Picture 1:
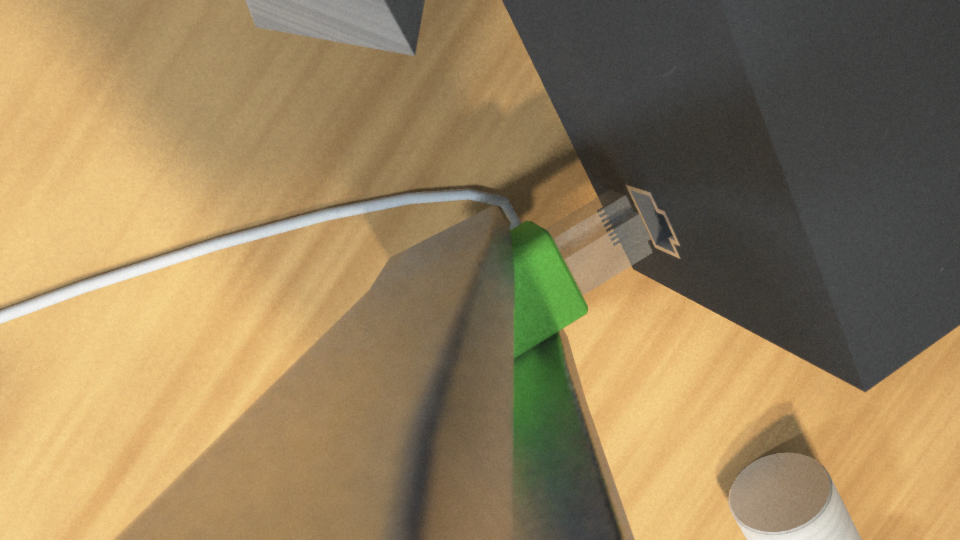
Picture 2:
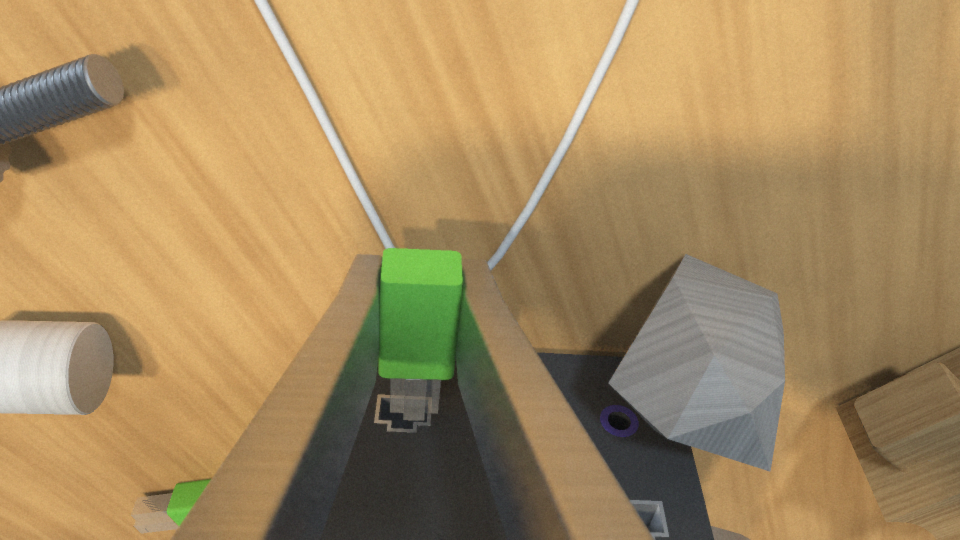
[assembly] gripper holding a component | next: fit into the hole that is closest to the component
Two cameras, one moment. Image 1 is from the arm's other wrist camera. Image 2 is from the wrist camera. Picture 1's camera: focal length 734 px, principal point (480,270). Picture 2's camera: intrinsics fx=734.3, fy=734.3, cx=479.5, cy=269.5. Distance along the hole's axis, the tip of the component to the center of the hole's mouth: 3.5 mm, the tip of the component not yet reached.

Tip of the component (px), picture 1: (632,220)
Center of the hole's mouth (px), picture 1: (652,221)
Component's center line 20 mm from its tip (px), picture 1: (534,279)
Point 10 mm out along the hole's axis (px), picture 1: (606,251)
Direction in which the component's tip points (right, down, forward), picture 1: [0.85, -0.51, 0.08]
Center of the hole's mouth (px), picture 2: (403,409)
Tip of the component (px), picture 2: (414,403)
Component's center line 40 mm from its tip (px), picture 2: (421,280)
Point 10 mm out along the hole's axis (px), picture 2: (404,384)
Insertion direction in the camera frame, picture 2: [-0.08, 0.74, 0.67]
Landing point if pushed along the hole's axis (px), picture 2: (413,411)
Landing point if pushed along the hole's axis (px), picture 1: (648,209)
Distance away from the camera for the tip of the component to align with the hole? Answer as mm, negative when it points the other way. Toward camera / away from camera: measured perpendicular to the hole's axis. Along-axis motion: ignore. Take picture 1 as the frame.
1.5
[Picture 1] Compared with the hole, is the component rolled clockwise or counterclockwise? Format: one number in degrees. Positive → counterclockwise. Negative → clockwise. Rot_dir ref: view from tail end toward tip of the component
3
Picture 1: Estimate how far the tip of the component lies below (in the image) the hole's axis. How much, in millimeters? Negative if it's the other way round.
-2.1
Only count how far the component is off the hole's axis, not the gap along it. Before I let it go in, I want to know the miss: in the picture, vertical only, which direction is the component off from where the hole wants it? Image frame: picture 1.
Up
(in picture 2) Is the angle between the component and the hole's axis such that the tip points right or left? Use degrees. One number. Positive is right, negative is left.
-1
